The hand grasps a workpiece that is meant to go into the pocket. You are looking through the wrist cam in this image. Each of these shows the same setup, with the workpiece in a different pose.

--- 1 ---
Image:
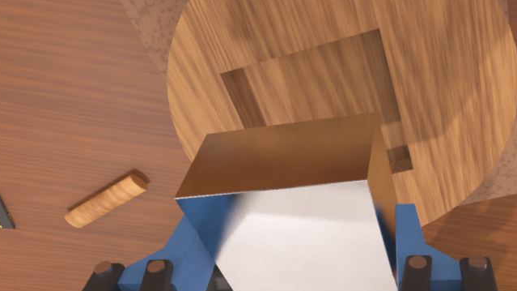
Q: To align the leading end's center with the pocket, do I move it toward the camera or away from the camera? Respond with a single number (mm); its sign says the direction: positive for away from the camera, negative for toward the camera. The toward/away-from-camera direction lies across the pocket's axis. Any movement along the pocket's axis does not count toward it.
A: -9.0
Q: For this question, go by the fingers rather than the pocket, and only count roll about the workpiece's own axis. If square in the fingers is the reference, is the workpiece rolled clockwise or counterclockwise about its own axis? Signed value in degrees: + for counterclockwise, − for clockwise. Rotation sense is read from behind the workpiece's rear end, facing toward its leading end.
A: 9.3
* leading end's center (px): [313, 189]
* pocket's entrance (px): [322, 124]

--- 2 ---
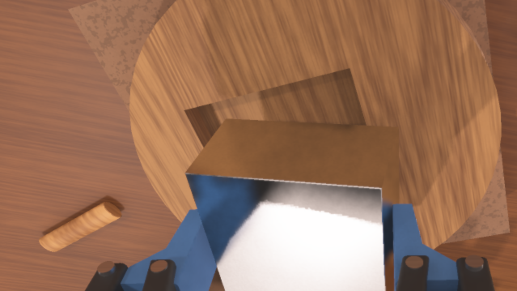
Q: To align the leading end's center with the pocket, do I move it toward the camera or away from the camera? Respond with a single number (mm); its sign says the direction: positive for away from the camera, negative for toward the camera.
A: -2.2
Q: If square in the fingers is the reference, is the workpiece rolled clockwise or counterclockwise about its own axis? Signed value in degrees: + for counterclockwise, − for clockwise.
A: 0.1
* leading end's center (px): [318, 193]
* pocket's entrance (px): [293, 162]

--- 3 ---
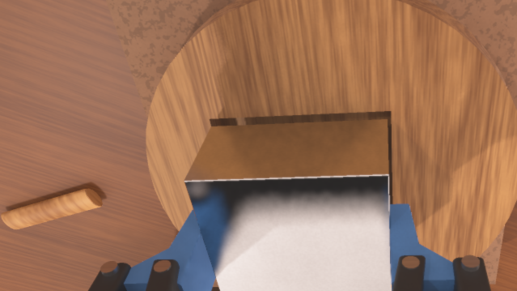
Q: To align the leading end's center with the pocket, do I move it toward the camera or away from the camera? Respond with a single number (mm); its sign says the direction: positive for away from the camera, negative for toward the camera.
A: 0.0
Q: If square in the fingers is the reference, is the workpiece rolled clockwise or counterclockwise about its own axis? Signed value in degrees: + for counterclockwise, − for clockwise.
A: 0.0
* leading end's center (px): [308, 194]
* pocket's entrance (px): [309, 189]

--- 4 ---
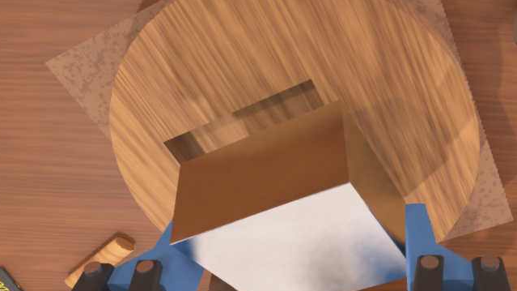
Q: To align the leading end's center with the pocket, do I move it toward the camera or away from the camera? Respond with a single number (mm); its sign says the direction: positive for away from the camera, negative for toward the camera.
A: 7.6
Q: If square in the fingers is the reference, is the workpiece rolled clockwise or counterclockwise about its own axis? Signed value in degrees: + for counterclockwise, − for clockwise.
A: 19.8
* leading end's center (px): [300, 183]
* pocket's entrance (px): [276, 179]

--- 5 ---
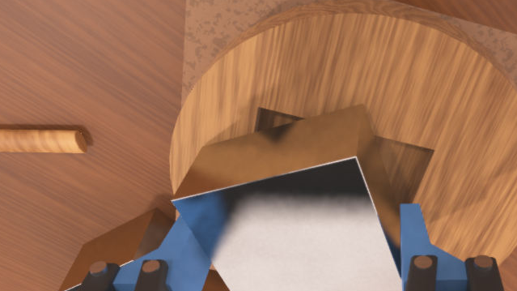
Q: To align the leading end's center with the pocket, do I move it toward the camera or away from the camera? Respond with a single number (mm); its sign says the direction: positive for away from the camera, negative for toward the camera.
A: 2.3
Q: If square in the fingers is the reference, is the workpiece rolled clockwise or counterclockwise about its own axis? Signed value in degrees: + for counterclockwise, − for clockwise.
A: 14.4
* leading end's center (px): [310, 194]
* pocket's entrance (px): [327, 198]

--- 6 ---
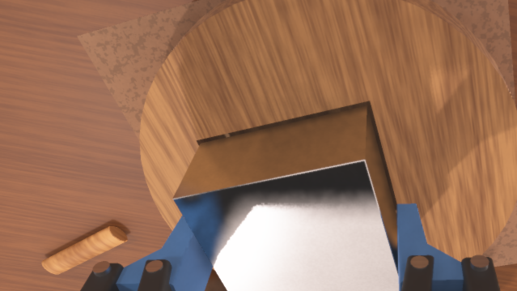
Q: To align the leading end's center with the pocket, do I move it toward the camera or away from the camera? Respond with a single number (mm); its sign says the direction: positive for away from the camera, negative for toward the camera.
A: 0.0
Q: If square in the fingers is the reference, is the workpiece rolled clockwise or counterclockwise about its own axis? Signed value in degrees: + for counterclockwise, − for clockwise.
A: 11.2
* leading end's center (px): [307, 194]
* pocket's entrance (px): [308, 193]

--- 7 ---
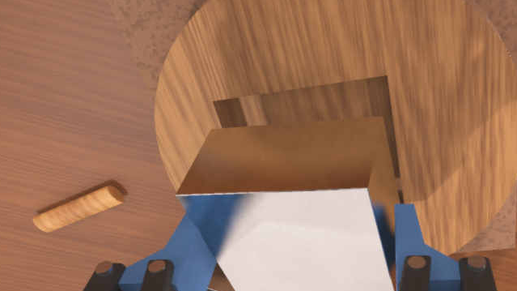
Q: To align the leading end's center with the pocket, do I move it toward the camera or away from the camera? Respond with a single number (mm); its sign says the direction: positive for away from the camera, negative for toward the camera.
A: -2.1
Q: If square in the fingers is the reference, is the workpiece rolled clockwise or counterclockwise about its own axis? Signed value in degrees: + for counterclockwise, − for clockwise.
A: 8.0
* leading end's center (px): [315, 188]
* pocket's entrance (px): [316, 163]

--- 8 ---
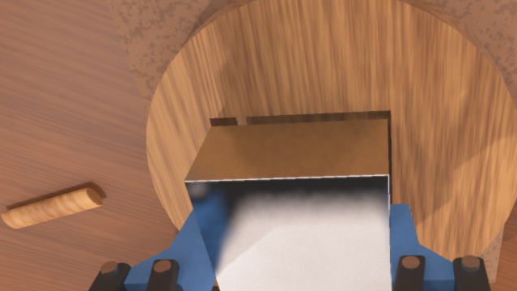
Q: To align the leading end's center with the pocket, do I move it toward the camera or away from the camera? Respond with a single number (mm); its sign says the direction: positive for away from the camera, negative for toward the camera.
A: 0.0
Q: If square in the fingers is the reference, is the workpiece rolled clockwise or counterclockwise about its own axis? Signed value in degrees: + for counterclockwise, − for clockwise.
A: 0.0
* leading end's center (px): [308, 194]
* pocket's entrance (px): [309, 188]
